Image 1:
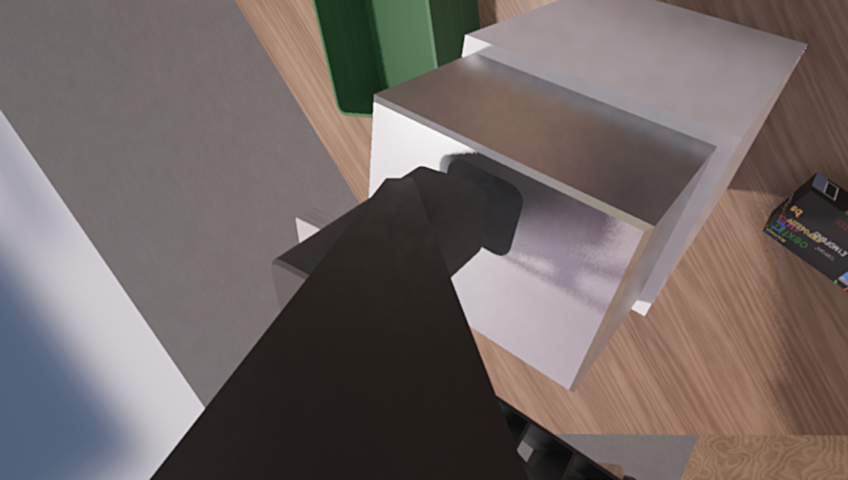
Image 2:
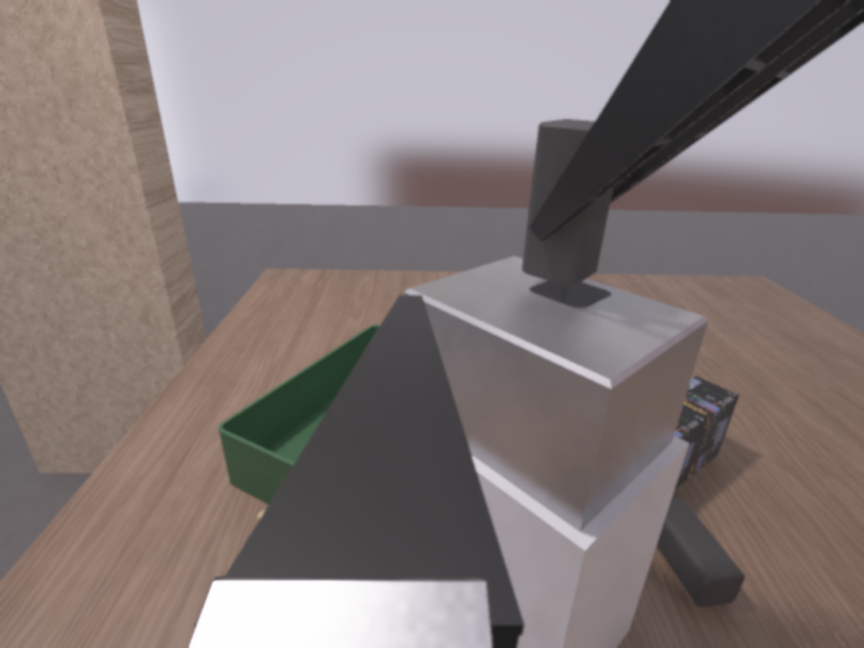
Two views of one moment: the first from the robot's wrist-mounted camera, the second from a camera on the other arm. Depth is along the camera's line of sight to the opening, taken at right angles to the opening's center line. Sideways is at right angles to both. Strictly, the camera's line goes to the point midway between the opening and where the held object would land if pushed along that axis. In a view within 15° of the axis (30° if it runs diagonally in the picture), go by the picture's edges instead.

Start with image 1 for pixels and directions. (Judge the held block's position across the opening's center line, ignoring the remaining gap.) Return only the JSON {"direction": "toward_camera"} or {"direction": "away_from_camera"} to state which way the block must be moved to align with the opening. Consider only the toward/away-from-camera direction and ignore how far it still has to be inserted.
{"direction": "toward_camera"}
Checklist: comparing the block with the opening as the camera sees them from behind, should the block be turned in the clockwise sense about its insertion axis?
Yes
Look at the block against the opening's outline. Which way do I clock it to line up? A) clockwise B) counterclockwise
A
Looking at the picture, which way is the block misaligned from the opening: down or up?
Up
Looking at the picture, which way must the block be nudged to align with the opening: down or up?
Down
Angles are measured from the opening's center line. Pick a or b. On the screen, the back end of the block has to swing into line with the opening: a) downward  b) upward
b
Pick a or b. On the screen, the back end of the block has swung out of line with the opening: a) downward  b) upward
a
